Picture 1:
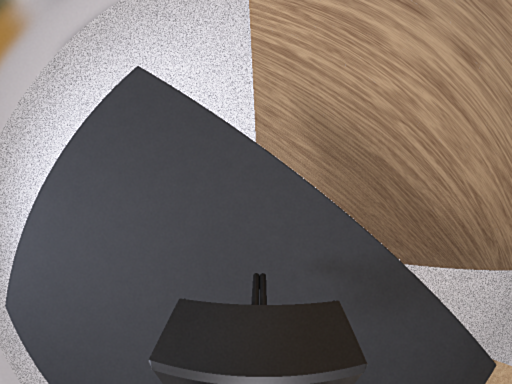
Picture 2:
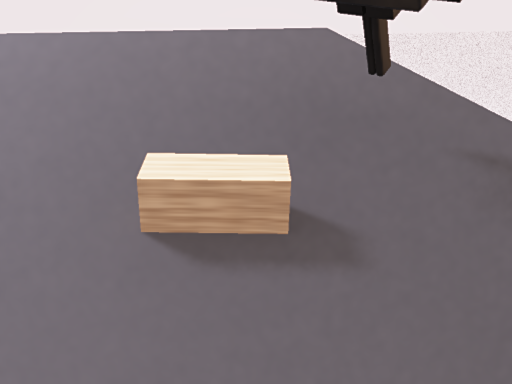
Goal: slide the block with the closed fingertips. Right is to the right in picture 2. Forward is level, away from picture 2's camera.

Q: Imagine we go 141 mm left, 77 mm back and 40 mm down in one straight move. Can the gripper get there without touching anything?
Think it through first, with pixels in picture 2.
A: Path of the gripper's tip: (379, 70) to (104, 187)
Height above the table: 37 mm to -3 mm
After 143 mm, a finger hits the table at (145, 177).
Answer: No
